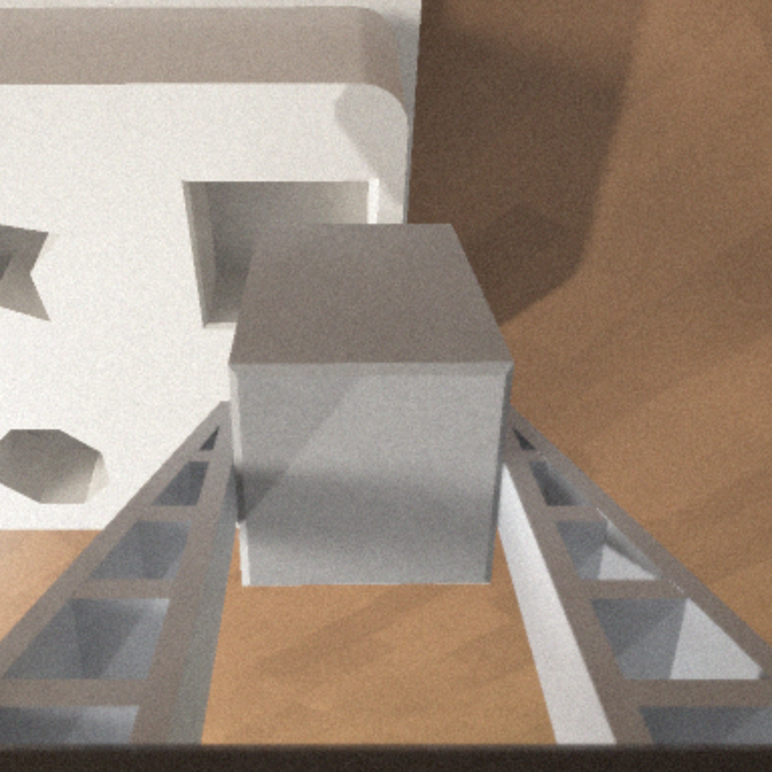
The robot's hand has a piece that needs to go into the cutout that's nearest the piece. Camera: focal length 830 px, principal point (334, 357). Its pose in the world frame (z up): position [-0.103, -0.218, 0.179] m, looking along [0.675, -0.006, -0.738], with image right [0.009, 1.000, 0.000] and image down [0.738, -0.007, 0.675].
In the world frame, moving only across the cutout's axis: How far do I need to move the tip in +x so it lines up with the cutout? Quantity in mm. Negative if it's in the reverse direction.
-1.6

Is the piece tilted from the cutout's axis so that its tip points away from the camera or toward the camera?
Away

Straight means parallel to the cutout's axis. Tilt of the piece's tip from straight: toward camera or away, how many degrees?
Away, 16°

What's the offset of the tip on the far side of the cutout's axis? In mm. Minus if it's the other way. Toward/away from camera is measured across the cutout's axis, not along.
+1.1

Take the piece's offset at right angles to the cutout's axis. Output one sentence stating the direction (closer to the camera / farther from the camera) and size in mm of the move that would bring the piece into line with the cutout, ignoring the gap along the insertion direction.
Move it 1.1 mm closer to the camera.

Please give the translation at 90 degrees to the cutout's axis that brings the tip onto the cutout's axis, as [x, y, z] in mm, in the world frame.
[-1.6, -14.0, 0.0]

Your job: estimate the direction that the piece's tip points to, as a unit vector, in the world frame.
[0.27, -0.01, -0.96]

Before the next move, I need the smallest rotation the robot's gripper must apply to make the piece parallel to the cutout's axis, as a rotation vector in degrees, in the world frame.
[1, 16, 0]

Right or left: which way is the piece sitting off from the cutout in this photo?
right

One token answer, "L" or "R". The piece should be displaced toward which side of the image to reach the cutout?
L

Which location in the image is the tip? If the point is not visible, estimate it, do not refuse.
(354, 309)

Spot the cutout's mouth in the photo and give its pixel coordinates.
(284, 259)

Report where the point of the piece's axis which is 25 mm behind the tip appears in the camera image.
(359, 369)

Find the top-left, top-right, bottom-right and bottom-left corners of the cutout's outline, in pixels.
(187, 184), (373, 183), (368, 325), (207, 325)

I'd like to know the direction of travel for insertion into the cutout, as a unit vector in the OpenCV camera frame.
[0.00, -0.68, 0.74]

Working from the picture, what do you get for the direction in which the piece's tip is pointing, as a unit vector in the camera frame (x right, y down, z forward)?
[-0.01, -0.45, 0.89]

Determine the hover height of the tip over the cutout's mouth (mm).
14.3
